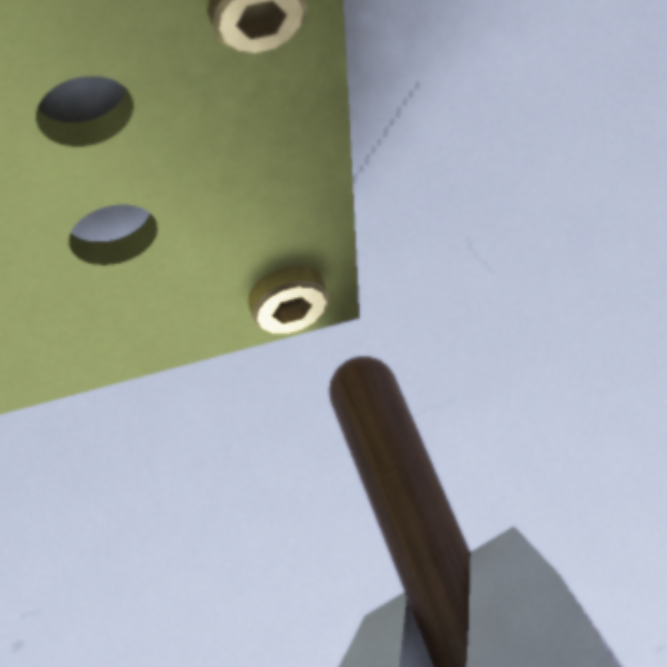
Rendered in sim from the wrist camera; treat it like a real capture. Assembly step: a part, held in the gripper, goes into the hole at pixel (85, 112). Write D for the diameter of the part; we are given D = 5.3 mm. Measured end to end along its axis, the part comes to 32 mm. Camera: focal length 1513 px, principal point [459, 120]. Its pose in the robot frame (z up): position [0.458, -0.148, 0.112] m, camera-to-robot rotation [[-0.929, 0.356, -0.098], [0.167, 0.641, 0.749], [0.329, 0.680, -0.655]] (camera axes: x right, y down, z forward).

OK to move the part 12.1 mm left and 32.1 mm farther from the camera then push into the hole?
No. That move goes the wrong way. Swing the part's tail end 2° left and 3° closer to the camera, pivoting on its tip. Move the part 12.1 mm left and 32.1 mm closer to the camera. Then guide it straight in.
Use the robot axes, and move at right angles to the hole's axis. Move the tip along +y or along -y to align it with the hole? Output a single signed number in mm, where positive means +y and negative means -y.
-33.0
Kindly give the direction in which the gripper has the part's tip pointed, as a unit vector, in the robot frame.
[0.04, -0.05, -1.00]
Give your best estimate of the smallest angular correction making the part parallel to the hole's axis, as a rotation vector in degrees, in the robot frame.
[3, 2, 0]
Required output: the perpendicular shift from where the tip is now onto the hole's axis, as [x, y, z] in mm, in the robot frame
[9.1, -33.0, 0.0]
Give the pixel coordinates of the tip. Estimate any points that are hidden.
[352, 363]
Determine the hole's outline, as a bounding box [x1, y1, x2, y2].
[35, 76, 133, 146]
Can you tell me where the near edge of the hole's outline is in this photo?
[72, 78]
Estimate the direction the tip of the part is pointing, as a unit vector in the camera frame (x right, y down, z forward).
[-0.37, -0.70, 0.61]
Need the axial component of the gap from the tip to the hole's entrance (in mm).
2.0 mm
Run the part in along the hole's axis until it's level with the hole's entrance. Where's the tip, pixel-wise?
[345, 343]
